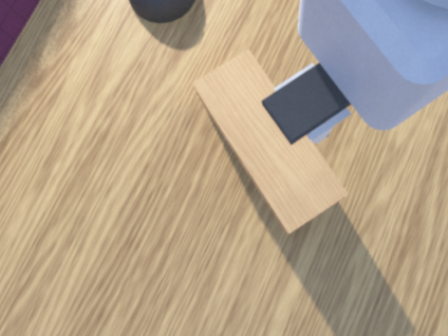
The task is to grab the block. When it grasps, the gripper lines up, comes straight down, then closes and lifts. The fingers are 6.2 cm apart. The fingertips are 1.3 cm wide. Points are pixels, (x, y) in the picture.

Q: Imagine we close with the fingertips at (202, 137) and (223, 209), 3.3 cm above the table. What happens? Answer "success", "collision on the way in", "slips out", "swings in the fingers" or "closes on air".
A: closes on air
